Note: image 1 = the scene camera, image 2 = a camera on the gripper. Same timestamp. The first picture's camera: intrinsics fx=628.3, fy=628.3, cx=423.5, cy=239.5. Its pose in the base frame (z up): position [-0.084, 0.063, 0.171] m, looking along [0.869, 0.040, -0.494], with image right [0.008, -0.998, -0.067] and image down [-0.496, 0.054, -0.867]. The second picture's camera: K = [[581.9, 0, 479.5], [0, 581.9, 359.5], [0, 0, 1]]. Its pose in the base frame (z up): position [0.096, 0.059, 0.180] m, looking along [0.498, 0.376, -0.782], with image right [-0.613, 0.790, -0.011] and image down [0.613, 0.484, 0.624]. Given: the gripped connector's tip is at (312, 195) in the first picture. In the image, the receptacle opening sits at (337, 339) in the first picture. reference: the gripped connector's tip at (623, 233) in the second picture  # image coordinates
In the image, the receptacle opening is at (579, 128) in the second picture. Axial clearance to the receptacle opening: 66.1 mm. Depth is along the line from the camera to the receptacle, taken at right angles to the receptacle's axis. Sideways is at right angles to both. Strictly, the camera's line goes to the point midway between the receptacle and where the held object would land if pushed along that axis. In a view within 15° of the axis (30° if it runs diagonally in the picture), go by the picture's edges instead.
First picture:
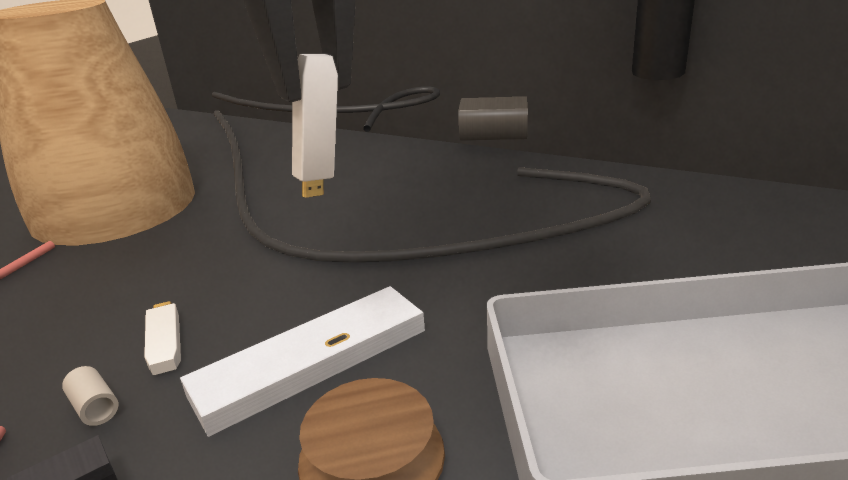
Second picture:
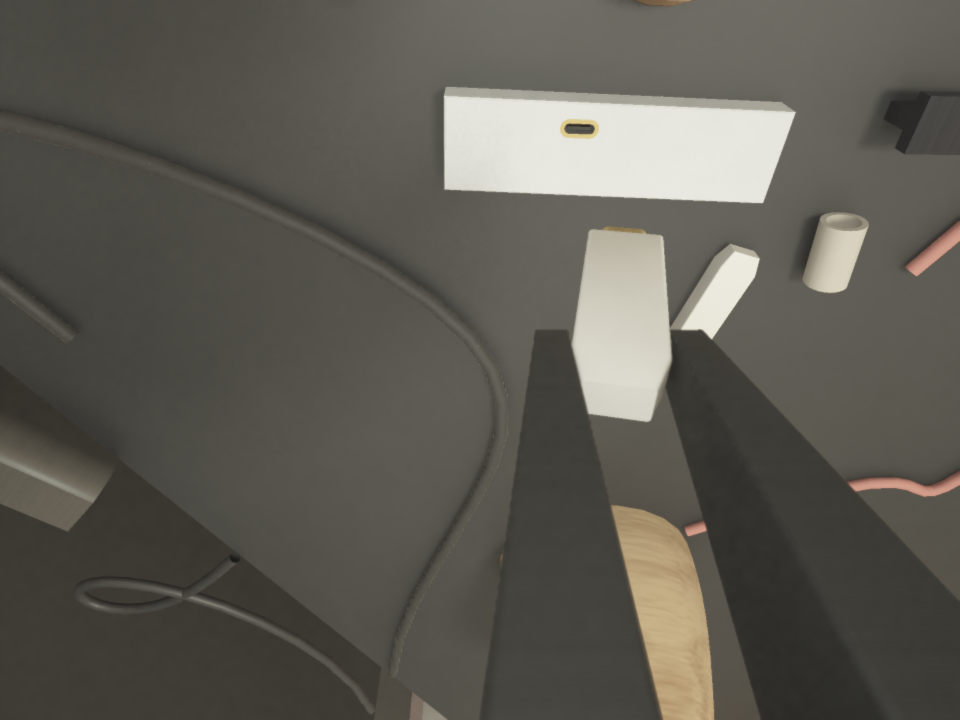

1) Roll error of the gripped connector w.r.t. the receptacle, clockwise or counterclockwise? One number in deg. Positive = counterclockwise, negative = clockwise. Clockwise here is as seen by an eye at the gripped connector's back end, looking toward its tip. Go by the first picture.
3
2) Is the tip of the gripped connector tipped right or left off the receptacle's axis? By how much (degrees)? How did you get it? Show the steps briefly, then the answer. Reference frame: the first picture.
Tip at (312, 195)
30 mm back along its center line: (314, 112)
If it were straight, that would be at (298, 114)
The difference has a component of 16.2 px right
At about 3.0 px/mm, that's 16.2 / 3.0 = 5.4 mm
Its back end leans asin(5.4 / 30) = 10° that way, so its tip points left
Answer: left, 10°
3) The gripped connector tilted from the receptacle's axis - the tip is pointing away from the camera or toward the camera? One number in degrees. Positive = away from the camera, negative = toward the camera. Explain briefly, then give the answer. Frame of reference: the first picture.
If it were straight, the gripped connector would be seen about 66° from end-on
It's seen about 71° from end-on
Its back end leans 71 - 66 = 5° away from the camera, so its tip points toward the camera
Answer: -5
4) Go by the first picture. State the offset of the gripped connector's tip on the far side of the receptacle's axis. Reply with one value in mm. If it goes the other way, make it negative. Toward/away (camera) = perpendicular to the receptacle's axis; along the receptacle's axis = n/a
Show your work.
The first picture: tip at (312, 195), receptacle at (337, 339)
The second picture: tip at (623, 233), receptacle at (579, 128)
Let g be the gap along the axis, d the offset away from the first picture's camera, and s the offset to the right in the first picture
s ≈ -0.1 mm
In the first picture it looks 52.0 mm out along the axis: 0.79 g + 0.61 d = 52.0
In the second picture it looks 0.6 mm across the axis (right is positive): -0.78 d - 0.62 s = 0.6
Solving: g = 66.4 mm, d = -0.7 mm
Answer: -0.7
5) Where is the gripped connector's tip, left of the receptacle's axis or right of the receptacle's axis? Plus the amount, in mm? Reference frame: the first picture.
left, 0.1 mm
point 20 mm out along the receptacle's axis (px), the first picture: (330, 299)
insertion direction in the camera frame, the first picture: [0.07, 0.87, 0.49]
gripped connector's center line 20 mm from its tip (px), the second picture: (621, 286)
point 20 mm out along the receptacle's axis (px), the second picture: (589, 153)
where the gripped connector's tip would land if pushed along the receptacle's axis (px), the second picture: (580, 126)
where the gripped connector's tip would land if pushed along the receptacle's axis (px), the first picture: (337, 340)
